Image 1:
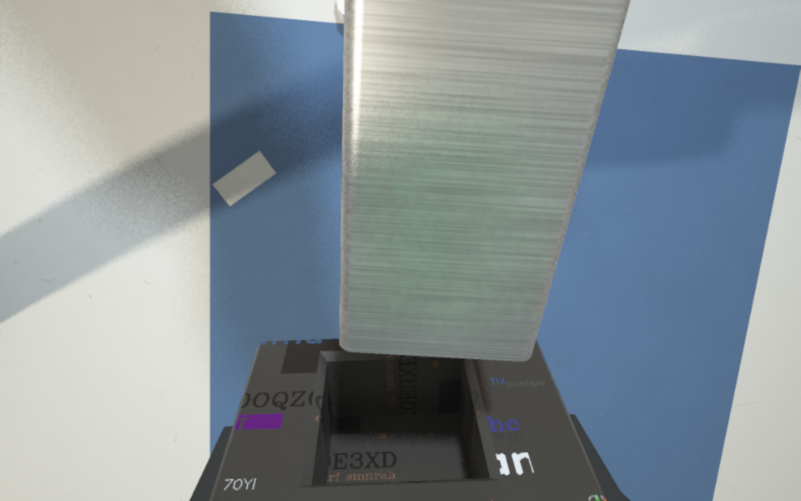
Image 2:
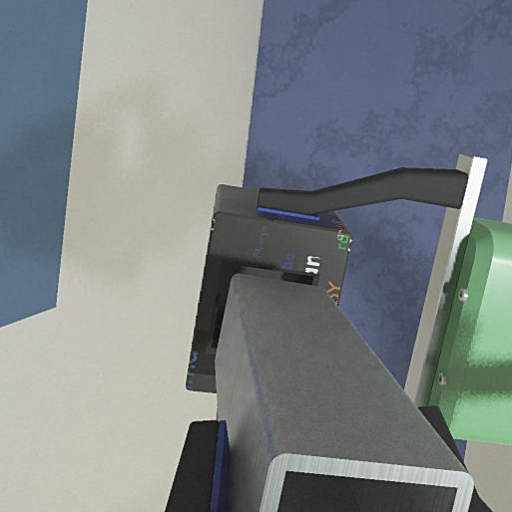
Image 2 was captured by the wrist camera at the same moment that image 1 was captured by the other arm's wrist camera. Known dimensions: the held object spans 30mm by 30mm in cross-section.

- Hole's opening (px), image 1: (397, 406)
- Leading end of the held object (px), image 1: (430, 297)
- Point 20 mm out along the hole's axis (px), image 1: (395, 327)
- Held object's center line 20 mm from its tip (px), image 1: (444, 194)
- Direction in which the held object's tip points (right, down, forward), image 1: [-0.06, 0.86, 0.51]
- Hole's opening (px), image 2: (262, 313)
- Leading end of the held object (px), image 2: (271, 326)
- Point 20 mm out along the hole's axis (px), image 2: (266, 337)
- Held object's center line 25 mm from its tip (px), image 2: (281, 356)
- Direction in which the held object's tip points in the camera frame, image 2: [-0.18, -0.12, 0.98]
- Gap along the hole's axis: 27 mm
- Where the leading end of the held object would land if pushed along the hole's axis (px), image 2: (266, 297)
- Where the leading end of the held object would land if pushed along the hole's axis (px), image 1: (428, 405)
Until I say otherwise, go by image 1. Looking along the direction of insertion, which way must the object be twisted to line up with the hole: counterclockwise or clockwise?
counterclockwise
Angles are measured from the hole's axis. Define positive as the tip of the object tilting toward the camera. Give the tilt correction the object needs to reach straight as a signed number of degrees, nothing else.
2
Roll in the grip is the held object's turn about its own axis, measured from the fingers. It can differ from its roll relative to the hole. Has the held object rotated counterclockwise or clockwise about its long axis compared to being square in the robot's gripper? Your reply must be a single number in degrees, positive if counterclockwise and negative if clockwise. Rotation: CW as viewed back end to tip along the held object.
-15
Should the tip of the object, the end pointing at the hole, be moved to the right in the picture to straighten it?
Yes
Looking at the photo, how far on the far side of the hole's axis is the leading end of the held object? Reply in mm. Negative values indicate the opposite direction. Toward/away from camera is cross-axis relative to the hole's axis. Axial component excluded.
0
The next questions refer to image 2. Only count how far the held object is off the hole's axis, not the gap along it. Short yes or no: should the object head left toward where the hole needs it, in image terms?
Yes
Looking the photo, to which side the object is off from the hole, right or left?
Right
